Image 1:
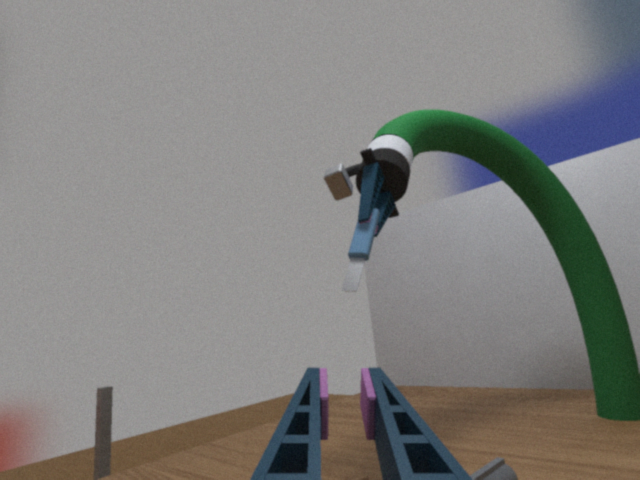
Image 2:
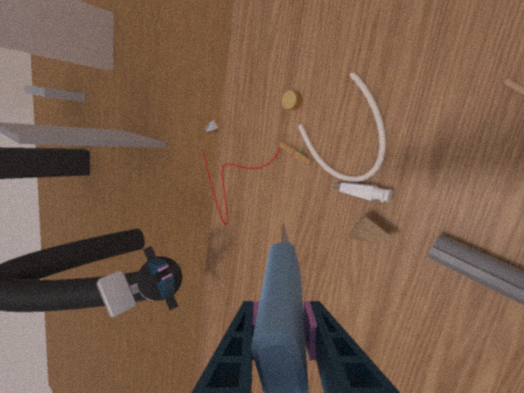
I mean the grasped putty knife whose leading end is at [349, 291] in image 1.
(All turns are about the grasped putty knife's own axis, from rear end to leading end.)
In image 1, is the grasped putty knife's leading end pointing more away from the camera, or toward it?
Toward
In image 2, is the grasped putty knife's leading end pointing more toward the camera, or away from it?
Away
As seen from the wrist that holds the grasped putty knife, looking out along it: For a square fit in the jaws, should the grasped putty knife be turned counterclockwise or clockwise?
Clockwise
